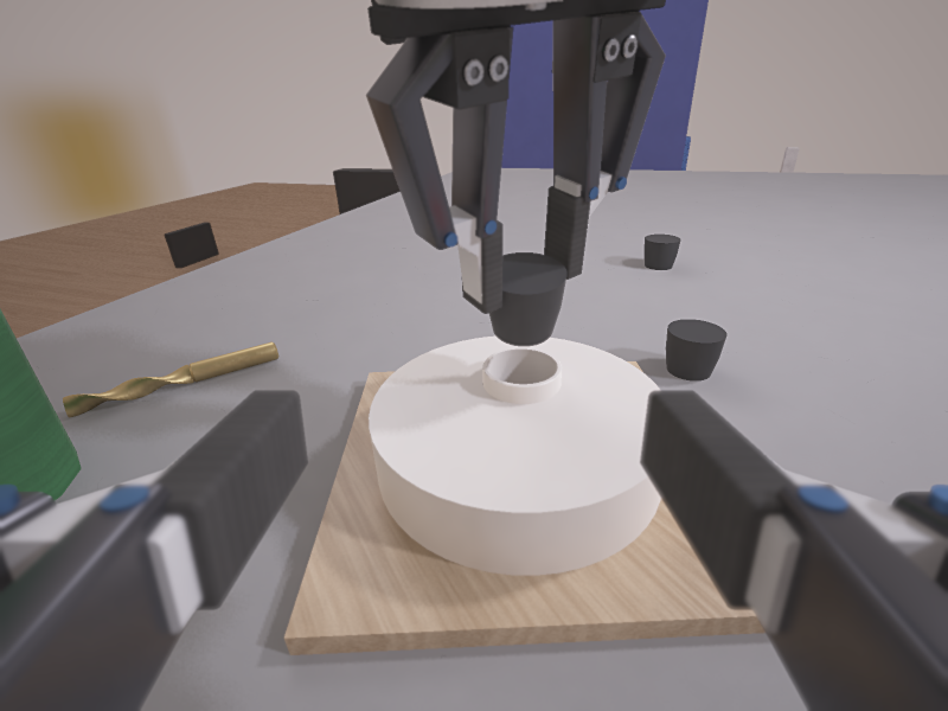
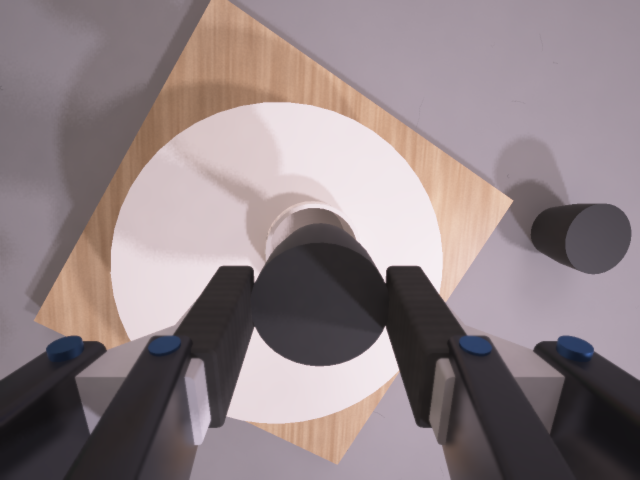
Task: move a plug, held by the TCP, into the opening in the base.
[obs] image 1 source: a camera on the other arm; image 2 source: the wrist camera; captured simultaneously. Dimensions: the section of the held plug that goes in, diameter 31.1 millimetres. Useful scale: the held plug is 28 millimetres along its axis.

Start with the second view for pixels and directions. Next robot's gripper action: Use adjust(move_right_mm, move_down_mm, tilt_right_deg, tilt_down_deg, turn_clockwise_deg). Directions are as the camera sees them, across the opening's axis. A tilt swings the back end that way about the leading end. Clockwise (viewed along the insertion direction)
adjust(-0.1, 0.1, 6, -9, 0)
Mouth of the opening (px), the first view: [522, 365]
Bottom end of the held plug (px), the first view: [522, 327]
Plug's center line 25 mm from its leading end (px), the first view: [524, 277]
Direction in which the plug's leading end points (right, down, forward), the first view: [0.03, 0.77, 0.64]
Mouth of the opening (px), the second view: [314, 252]
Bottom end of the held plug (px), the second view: [319, 263]
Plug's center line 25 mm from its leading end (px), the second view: [319, 303]
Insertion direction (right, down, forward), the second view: [-0.11, -0.16, 0.98]
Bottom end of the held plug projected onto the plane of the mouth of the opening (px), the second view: [314, 251]
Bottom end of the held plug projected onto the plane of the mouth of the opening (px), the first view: [522, 365]

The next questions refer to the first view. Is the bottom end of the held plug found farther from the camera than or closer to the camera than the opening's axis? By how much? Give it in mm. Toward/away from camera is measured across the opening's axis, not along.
Farther, 0.1 mm
